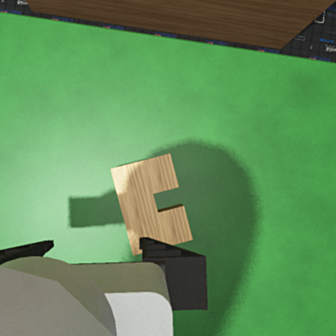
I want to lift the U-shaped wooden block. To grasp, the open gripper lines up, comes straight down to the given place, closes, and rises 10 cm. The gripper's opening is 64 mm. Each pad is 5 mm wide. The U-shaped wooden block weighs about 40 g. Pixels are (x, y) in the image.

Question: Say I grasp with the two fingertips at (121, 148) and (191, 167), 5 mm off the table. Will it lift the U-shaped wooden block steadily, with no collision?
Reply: No
